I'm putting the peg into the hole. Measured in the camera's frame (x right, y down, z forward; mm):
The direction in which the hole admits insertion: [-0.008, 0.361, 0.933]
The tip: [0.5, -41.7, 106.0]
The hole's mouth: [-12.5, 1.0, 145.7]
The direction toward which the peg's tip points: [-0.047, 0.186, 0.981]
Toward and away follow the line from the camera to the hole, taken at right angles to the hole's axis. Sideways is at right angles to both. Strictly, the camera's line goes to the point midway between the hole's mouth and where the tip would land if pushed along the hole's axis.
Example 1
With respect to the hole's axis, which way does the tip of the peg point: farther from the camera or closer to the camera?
Farther
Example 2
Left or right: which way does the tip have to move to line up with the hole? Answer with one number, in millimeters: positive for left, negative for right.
14.6
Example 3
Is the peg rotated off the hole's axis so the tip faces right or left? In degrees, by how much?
Left, 1.4°
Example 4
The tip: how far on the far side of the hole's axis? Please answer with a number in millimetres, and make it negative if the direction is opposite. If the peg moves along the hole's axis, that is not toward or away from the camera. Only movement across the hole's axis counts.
24.4
